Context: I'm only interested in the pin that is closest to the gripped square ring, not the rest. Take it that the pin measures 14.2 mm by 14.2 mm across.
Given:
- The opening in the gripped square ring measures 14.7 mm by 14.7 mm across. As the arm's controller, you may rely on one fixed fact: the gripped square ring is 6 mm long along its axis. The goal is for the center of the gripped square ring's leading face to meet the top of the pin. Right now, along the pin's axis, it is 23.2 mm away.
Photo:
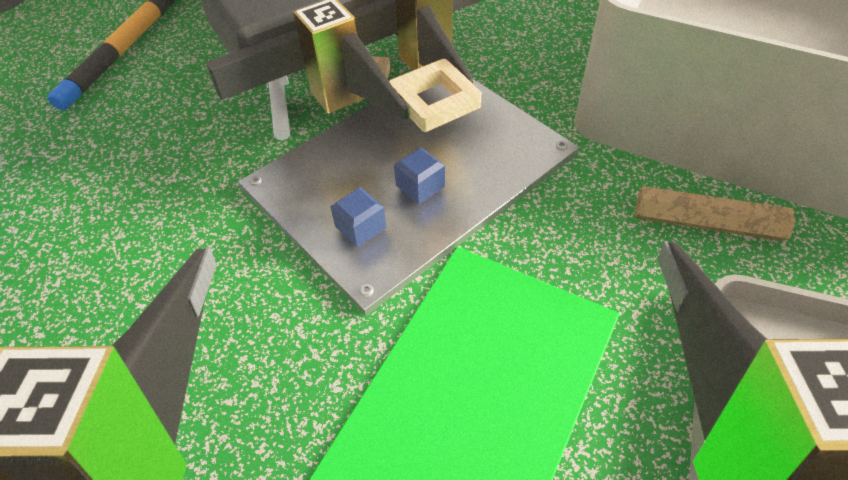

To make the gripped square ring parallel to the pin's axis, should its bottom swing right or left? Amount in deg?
0.0 degrees

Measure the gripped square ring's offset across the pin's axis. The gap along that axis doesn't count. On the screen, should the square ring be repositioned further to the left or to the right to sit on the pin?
It should be repositioned further to the left.

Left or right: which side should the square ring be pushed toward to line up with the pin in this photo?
left

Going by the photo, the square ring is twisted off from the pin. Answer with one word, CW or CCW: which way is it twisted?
CW

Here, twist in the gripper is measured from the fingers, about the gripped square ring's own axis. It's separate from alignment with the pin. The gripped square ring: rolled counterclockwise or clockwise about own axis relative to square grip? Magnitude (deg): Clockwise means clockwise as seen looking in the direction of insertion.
0.0 degrees

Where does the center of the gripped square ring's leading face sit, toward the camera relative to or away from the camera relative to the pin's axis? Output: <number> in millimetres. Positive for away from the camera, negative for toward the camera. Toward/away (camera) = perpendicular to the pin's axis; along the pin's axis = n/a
7.4

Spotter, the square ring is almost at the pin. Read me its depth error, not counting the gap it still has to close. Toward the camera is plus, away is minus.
-7.4 mm
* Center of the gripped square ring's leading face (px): (434, 101)
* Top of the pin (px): (419, 161)
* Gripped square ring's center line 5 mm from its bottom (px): (434, 90)
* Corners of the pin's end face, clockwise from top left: (400, 161), (420, 148), (438, 161), (418, 175)
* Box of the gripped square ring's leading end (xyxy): [389, 72, 481, 133]
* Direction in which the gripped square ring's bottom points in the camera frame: [0.03, 0.62, 0.79]
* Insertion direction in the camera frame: [0.03, 0.62, 0.79]
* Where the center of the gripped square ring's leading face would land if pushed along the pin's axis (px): (435, 147)
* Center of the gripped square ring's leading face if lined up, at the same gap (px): (416, 115)
